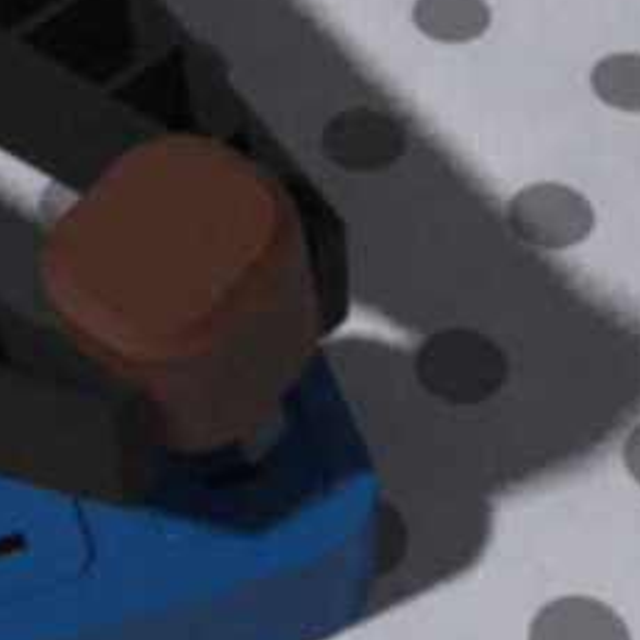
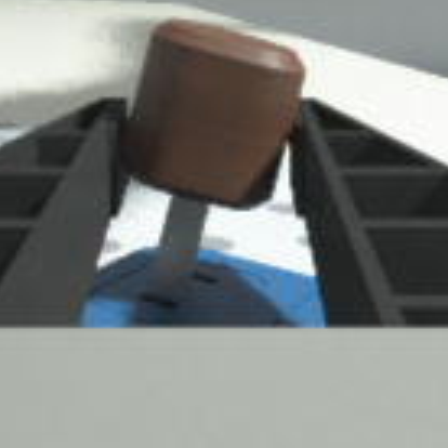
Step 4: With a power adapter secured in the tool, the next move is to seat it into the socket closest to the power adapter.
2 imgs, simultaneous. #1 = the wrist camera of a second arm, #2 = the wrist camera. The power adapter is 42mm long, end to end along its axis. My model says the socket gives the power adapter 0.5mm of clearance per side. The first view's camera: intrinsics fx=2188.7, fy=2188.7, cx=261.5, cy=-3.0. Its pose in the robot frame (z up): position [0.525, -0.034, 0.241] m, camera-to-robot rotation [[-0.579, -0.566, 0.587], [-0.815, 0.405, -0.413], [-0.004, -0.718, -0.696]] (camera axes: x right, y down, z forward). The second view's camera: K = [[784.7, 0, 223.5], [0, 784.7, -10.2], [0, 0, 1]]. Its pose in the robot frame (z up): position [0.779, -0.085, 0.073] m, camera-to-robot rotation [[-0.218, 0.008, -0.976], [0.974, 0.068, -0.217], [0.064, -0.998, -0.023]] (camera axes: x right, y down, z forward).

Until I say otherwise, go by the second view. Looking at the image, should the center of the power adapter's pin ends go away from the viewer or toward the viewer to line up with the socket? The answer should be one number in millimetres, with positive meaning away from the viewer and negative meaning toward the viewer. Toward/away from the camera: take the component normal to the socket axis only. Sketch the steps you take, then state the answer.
The second view: leading end at [168, 278], socket at [179, 288]
The first view: leading end at [226, 415], socket at [216, 434]
Let g be the gap along the axis, d the offset away from the second view's camera, and s the offset to the right in the second view
s ≈ -2.0 mm
In the second view it looks 1.5 mm out along the axis: 0.93 g + 0.38 d = 1.5
In the first view it looks 2.2 mm out along the axis: 0.57 g - 0.55 d - 0.61 s = 2.2
Solving: g = 1.6 mm, d = -0.1 mm
Answer: 0.1
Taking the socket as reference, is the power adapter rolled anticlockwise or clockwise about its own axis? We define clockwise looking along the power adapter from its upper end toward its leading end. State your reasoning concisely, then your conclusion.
Across its leading end, its midline runs from [150, 273] to [187, 283]
Matched to the socket, that would run from [153, 270] to [184, 286]
So it's rolled about 29° anticlockwise
Answer: Anticlockwise
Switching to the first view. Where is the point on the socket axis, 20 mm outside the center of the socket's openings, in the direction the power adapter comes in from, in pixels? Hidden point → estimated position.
[213, 332]
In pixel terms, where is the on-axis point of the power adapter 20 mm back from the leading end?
[199, 333]
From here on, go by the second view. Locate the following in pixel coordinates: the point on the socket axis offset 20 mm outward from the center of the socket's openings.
[187, 169]
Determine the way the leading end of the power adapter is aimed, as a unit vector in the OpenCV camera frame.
[-0.25, 0.97, 0.03]
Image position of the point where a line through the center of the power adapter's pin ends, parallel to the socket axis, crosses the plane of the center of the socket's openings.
[168, 288]
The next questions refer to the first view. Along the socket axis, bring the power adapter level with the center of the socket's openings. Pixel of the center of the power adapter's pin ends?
[226, 422]
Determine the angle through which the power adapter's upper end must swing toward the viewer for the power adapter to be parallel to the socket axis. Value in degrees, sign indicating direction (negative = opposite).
-8
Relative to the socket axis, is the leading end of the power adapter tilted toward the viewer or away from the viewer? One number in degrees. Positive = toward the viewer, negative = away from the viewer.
-8
